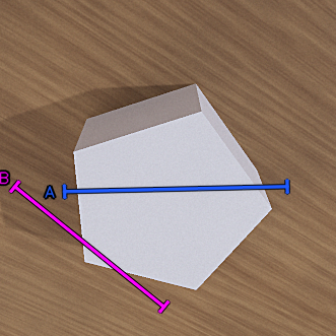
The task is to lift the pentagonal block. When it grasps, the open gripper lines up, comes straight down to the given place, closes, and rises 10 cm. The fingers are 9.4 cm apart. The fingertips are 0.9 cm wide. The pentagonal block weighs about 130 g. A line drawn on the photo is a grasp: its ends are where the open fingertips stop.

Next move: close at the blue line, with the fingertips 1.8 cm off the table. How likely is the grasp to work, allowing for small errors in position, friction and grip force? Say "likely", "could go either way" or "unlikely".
likely
